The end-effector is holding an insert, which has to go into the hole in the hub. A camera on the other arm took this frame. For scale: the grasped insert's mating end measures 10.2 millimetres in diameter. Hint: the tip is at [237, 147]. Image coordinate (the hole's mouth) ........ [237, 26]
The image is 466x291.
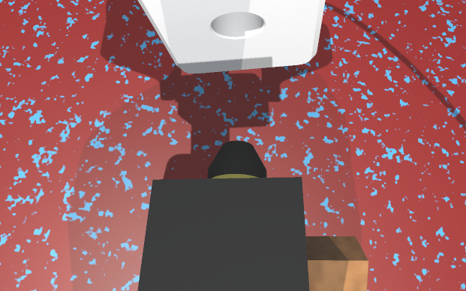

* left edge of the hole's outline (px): [211, 27]
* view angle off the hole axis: 61.2°
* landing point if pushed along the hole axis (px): [231, 28]
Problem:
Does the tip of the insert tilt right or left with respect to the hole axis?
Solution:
right
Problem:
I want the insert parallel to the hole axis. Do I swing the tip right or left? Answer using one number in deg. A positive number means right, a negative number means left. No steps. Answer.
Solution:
-3.7
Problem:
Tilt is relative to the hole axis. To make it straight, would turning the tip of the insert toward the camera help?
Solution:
Yes
